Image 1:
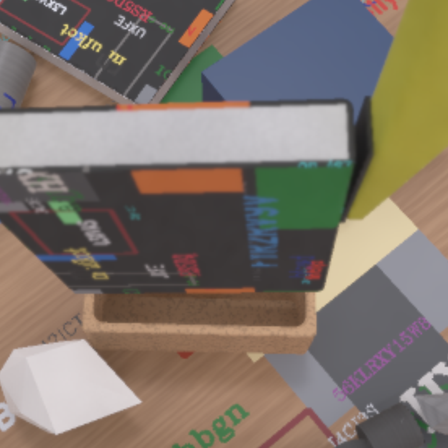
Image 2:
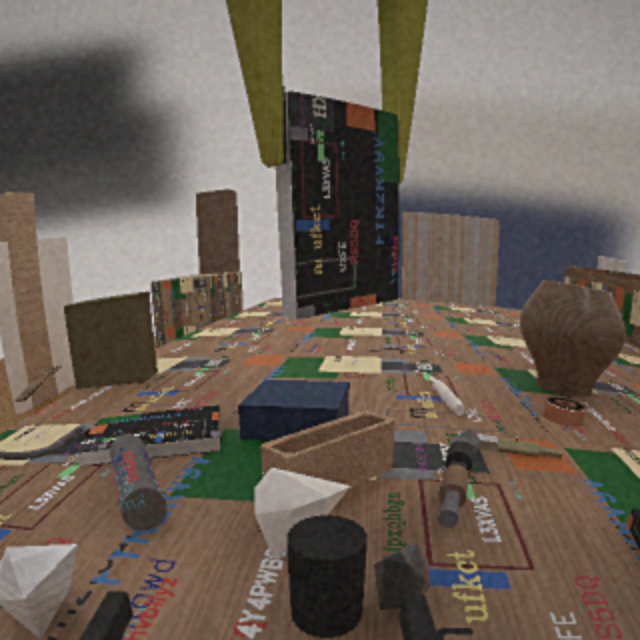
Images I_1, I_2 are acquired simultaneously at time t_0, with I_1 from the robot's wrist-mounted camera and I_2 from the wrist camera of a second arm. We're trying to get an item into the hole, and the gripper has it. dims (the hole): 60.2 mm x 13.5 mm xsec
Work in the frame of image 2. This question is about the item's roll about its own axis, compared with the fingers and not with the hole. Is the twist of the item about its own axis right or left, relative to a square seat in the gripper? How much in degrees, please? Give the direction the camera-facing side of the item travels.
0°

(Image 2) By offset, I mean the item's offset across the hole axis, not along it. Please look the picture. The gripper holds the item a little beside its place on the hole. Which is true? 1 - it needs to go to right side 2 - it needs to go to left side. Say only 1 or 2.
2

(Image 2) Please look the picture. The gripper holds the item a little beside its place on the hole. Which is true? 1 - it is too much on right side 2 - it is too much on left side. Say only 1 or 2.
1
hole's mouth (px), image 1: (199, 300)
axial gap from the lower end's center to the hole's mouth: 55 mm
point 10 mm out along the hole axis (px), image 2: (332, 409)
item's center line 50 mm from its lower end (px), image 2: (343, 182)
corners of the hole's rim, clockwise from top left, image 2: (268, 444), (367, 412), (388, 419), (289, 453)
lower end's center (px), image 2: (345, 306)
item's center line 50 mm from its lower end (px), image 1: (171, 205)
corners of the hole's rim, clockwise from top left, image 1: (95, 275), (305, 280), (306, 326), (92, 321)

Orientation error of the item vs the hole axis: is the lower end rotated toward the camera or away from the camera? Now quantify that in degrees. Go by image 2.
away, 5°
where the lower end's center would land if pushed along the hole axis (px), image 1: (198, 325)
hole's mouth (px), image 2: (332, 430)
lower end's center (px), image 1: (196, 271)

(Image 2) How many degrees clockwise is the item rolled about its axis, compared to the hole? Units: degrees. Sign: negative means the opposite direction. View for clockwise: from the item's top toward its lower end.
-1

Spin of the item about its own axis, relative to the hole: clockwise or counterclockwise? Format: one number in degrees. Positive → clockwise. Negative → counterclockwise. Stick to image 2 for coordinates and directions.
-1
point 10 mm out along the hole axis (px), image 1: (199, 291)
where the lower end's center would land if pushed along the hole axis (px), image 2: (344, 434)

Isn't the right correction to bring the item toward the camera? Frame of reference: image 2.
No

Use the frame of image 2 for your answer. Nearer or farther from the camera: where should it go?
farther

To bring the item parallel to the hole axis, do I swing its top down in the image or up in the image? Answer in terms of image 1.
up
